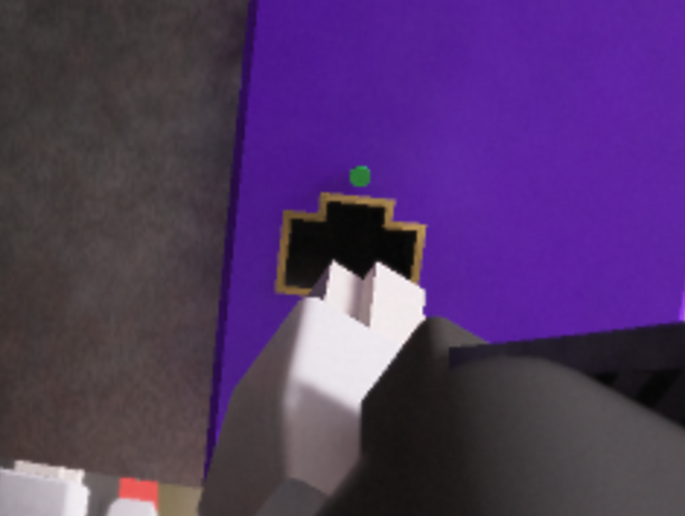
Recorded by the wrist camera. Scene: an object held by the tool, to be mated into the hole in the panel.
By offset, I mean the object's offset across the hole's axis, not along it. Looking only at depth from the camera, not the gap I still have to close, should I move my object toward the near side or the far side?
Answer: Toward the near side.
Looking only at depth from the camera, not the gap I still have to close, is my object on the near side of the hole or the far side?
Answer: It's on the far side.
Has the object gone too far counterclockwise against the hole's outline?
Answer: No
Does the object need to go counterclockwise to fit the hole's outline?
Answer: Yes
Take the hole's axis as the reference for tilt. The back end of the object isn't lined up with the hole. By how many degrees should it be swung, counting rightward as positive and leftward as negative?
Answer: +3°
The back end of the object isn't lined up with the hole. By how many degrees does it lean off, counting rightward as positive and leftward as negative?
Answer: -3°
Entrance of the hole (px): [350, 259]
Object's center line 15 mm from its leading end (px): [357, 397]
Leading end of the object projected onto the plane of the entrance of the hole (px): [365, 283]
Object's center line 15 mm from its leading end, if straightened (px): [368, 392]
